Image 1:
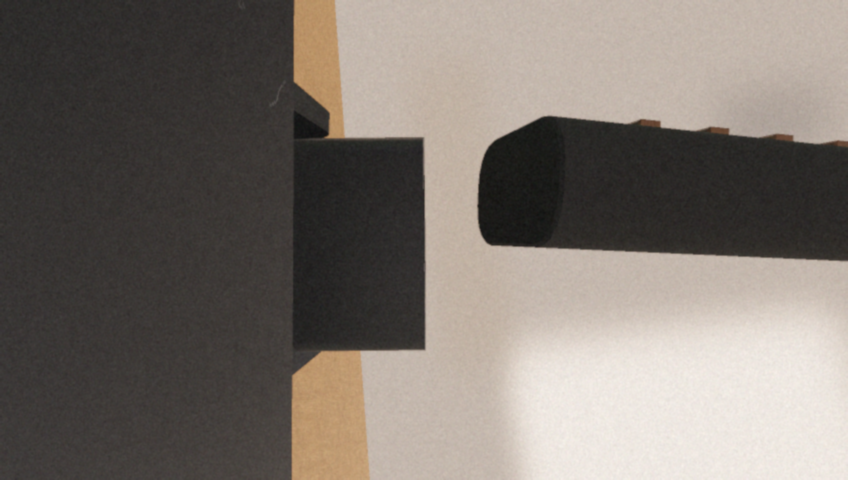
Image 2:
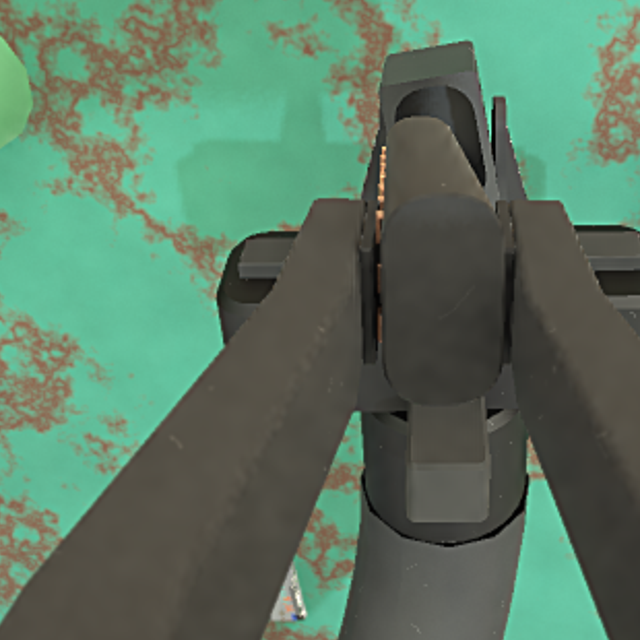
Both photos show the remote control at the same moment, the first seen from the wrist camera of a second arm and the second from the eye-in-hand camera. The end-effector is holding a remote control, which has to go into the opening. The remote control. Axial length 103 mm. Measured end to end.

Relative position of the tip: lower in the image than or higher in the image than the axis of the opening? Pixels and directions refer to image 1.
higher
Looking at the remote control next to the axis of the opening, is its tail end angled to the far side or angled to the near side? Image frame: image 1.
far side
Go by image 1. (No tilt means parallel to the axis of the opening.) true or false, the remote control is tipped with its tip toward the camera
true
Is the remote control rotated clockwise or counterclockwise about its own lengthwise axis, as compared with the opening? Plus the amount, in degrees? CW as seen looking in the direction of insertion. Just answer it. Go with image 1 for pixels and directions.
11.1° clockwise
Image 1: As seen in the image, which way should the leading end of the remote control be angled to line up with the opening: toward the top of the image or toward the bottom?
bottom
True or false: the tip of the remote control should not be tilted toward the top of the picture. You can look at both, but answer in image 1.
True
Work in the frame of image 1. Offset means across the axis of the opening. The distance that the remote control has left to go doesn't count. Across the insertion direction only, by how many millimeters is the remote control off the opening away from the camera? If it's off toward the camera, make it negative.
-3 mm
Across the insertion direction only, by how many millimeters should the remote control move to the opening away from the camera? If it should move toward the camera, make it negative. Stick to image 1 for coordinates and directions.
+3 mm
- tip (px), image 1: [510, 187]
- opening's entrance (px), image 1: [424, 223]
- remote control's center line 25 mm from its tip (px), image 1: [649, 197]
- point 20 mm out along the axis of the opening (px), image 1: [546, 222]
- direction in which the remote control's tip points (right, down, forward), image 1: [-0.97, -0.04, -0.23]
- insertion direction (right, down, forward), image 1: [-1.00, 0.01, 0.01]
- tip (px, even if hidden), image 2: [420, 178]
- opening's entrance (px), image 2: [440, 149]
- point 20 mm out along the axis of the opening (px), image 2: [440, 178]
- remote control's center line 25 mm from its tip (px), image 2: [423, 197]
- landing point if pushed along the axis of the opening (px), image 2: [421, 158]
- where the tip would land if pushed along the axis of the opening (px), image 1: [424, 188]
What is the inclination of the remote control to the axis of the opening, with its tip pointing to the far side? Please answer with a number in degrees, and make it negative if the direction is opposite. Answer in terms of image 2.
13.7
